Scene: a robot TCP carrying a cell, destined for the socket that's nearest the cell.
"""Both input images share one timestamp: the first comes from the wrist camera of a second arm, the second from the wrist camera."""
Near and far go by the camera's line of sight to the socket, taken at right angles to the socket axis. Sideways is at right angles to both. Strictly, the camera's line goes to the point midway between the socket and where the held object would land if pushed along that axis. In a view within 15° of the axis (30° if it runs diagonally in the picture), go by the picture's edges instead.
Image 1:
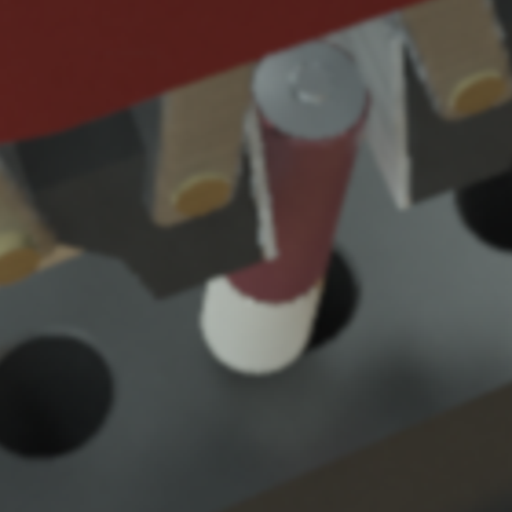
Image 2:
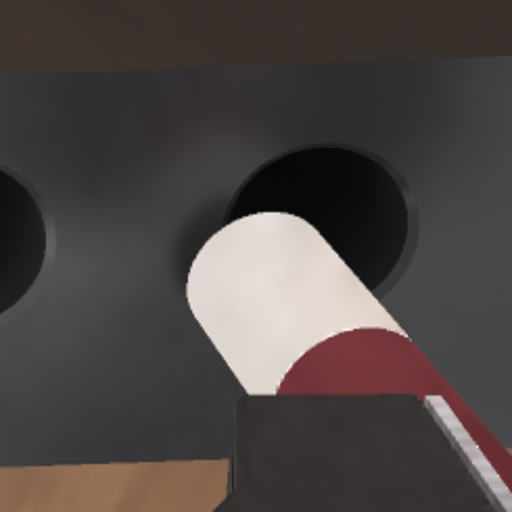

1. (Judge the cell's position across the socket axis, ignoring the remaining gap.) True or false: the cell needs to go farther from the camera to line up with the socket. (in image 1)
True

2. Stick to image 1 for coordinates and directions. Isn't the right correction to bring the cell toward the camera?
No

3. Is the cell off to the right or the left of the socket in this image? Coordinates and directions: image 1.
The left

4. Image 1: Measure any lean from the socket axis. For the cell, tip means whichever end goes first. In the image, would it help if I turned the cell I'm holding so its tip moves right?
Yes

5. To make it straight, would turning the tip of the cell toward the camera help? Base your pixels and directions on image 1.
Yes
